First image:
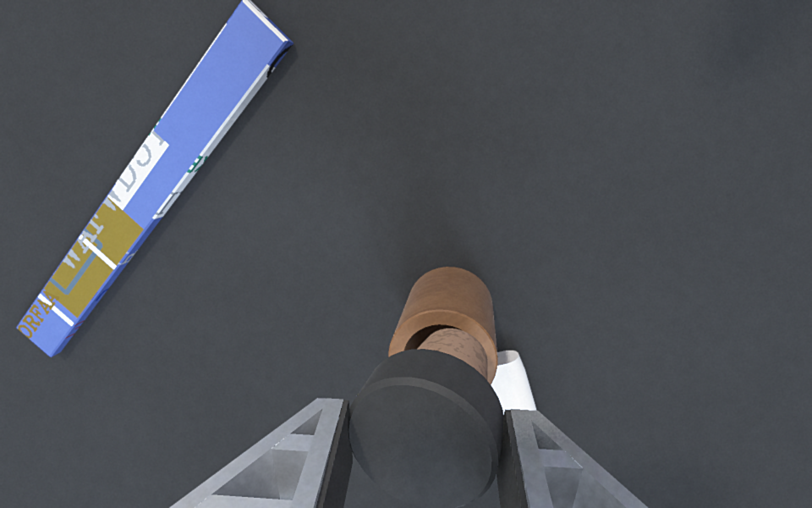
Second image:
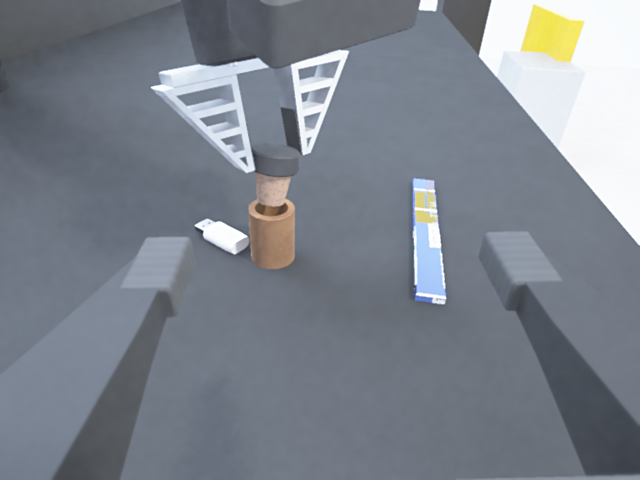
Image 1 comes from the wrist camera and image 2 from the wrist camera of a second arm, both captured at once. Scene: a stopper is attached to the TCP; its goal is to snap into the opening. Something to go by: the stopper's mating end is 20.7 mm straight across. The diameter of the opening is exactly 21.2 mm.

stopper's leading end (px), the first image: [454, 358]
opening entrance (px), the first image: [442, 361]
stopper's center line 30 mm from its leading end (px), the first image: [419, 443]
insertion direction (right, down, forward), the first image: [0.15, -0.27, 0.95]
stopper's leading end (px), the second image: [270, 200]
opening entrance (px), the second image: [271, 207]
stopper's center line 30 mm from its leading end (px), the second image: [275, 152]
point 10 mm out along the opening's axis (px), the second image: [271, 193]
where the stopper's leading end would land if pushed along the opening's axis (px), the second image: [271, 212]
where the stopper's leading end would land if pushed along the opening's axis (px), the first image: [455, 342]
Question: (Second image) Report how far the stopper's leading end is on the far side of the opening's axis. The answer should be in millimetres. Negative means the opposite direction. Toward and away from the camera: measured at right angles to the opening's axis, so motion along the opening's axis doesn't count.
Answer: -6.5
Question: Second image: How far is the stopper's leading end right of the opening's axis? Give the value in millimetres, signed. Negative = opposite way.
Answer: -0.4
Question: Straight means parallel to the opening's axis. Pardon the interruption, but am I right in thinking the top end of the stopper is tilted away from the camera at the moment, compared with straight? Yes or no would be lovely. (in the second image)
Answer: Yes
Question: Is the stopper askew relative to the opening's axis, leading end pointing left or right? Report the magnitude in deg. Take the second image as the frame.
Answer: left, 7 degrees
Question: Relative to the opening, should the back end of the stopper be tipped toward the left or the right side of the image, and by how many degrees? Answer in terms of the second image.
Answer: Toward the left side, 7 degrees
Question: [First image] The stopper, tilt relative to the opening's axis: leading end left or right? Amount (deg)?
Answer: right, 9 degrees
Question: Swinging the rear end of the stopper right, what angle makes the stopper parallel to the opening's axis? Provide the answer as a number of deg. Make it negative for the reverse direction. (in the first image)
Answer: 9
